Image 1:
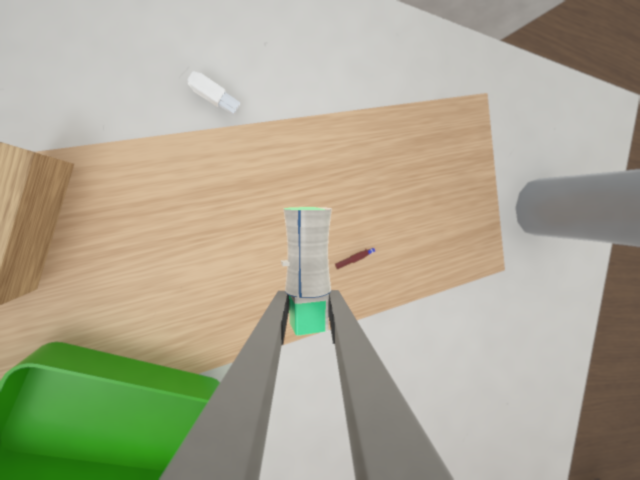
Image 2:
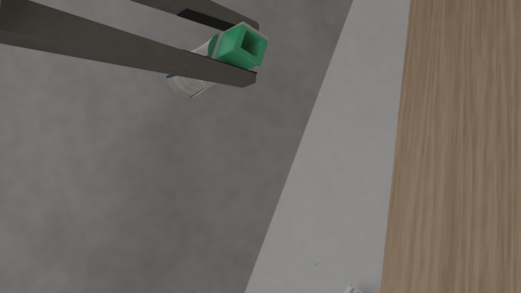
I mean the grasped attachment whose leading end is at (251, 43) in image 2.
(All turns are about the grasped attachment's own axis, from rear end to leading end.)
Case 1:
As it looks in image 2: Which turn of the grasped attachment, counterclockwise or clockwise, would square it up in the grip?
Counterclockwise
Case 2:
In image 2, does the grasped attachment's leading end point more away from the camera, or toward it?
Toward
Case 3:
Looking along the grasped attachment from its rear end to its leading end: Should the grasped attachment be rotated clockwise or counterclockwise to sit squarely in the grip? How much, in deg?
Clockwise, 15 degrees
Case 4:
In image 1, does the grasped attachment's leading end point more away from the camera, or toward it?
Away
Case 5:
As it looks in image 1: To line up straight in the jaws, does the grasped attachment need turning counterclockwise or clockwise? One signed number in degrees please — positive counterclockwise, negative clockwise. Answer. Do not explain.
-15
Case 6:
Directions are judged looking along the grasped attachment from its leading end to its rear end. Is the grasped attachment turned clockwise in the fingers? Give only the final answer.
Yes
